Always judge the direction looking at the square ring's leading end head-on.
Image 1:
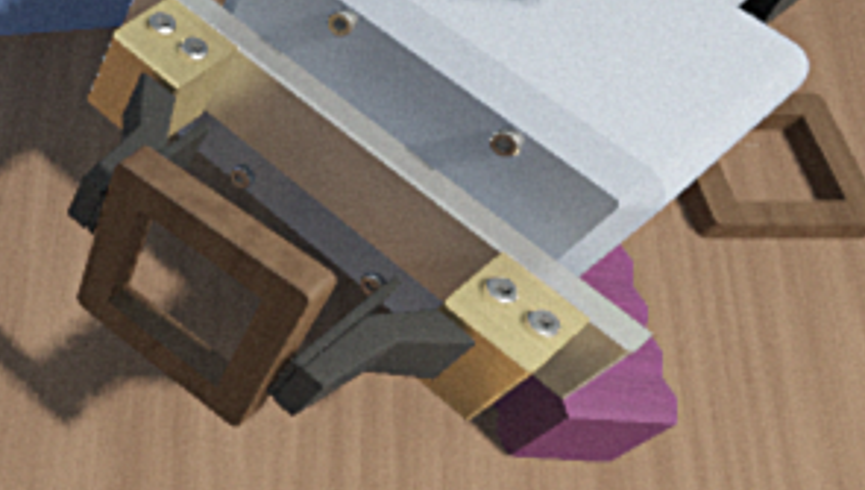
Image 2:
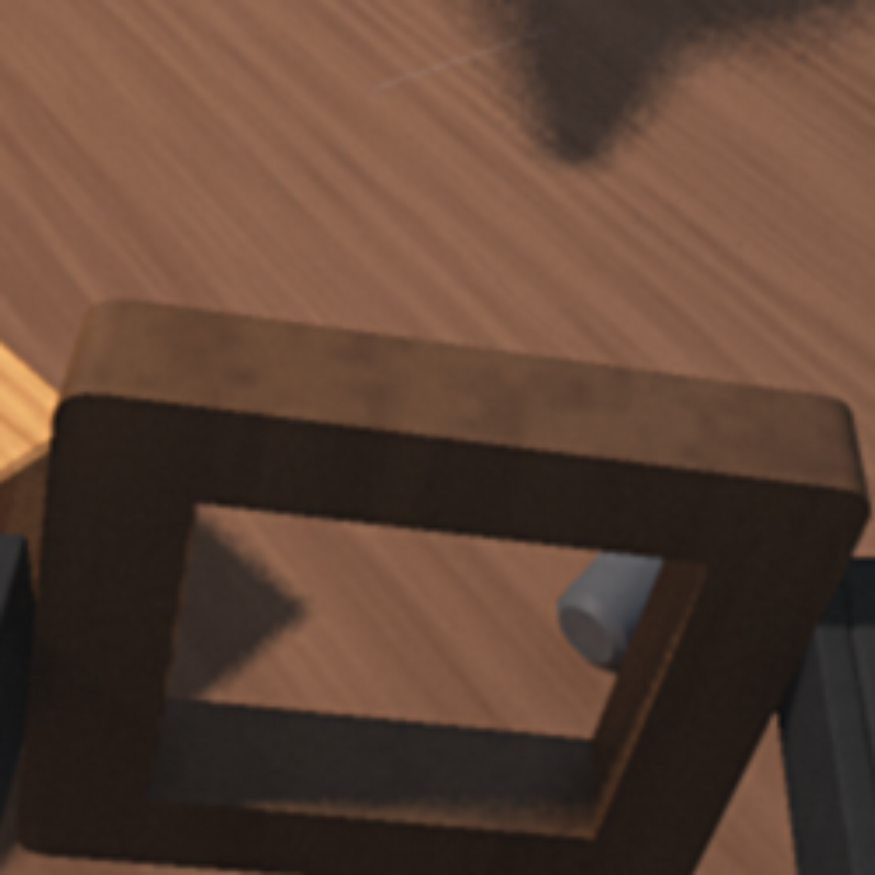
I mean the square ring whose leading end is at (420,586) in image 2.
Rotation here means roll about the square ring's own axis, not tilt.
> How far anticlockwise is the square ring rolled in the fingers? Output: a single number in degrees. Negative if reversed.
+8
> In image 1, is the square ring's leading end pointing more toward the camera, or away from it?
Toward
